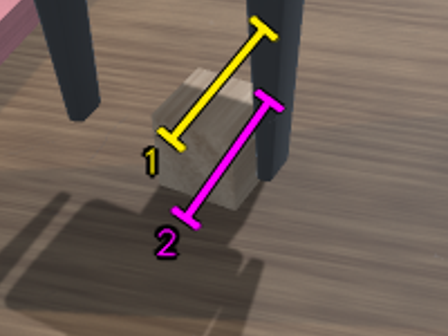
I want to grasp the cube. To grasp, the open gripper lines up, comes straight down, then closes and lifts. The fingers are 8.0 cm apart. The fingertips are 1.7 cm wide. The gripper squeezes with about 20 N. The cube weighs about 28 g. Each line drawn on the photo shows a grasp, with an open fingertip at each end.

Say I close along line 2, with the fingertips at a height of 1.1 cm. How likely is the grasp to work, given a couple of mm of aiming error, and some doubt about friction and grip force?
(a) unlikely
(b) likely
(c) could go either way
b
